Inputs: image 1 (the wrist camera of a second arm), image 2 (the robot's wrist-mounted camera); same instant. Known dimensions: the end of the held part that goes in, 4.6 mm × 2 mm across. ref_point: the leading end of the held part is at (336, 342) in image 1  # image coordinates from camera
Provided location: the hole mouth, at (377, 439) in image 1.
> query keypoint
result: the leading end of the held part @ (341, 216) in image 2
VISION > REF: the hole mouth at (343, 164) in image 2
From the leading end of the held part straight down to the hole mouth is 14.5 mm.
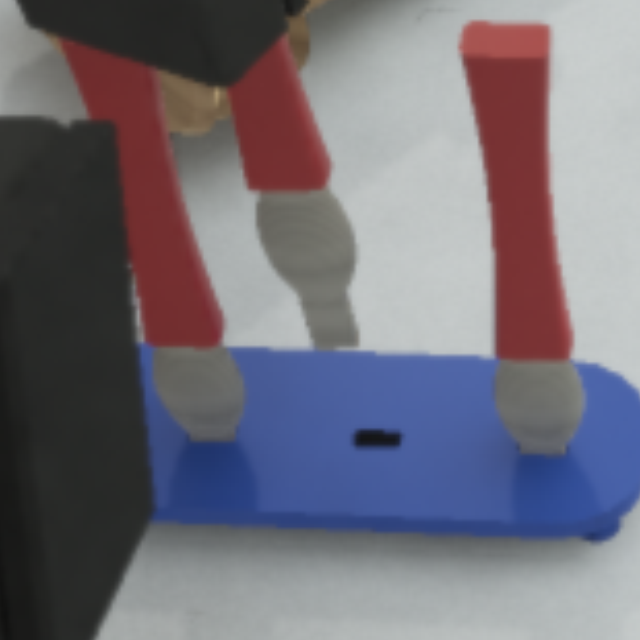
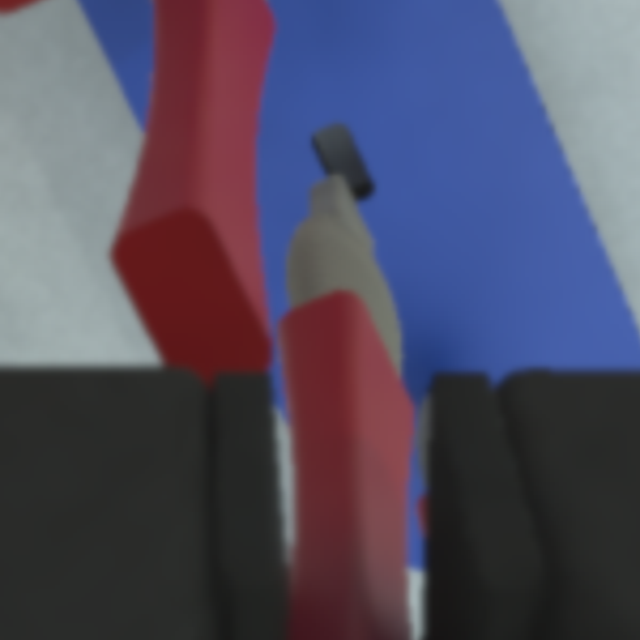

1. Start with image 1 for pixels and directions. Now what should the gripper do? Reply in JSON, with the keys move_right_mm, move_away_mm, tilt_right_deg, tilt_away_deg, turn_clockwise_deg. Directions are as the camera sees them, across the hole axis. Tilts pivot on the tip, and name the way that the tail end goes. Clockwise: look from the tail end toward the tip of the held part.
{"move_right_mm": 2.2, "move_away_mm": -1.4, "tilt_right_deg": 3, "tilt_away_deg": -2, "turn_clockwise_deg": 1}
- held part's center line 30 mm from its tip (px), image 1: (274, 122)
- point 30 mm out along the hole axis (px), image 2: (353, 384)
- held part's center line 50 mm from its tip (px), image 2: (352, 618)
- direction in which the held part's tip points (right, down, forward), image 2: [0.05, -0.43, 0.90]
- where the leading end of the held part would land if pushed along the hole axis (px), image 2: (337, 121)
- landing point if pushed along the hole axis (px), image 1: (354, 432)

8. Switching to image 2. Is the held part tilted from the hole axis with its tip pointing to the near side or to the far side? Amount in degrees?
far side, 4°

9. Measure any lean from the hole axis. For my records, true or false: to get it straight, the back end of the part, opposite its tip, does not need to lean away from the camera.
False
